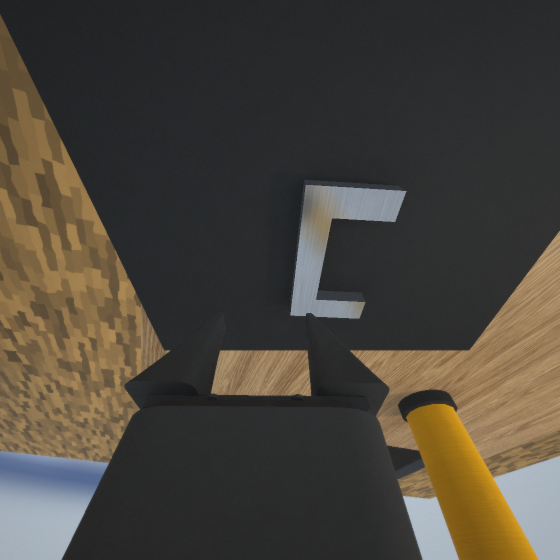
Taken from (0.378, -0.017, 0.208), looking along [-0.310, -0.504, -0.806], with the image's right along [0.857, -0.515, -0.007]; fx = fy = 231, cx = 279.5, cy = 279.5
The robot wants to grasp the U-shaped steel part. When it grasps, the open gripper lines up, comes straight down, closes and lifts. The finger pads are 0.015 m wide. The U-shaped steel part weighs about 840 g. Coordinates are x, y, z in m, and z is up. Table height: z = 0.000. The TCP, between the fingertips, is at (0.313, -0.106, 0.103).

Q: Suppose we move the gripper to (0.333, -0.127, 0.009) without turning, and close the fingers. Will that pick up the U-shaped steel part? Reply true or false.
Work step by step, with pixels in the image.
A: Open fingertips: (273, 256) and (325, 256)
Their height above the table: 0.009 m
Way in: clear.
The fingers overlap it by 0.008 m from their tips.
Width at the pads: 0.025 m
Once gripped, the pads press on it head-on.
Weight: about 840 g
Center of mass: (326, 259), 0.018 m horizontally from the middle of where it's gripped
The pads can hold that.
Answer: true

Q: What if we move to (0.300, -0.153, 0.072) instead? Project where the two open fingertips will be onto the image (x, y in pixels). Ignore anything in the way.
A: (254, 332) and (314, 332)

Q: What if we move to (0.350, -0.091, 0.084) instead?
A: (262, 262) and (344, 263)

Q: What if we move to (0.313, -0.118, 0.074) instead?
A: (242, 302) and (309, 302)

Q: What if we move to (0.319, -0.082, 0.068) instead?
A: (220, 260) and (293, 260)
